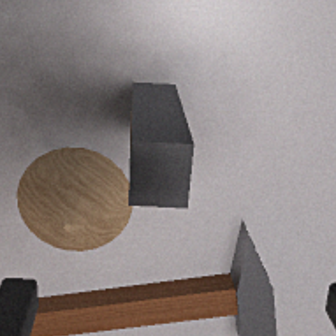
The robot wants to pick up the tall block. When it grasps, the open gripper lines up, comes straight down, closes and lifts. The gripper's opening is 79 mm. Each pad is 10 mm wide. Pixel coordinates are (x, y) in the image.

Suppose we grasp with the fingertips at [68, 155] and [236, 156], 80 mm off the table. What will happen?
It's held firmly, and lifts cleanly.
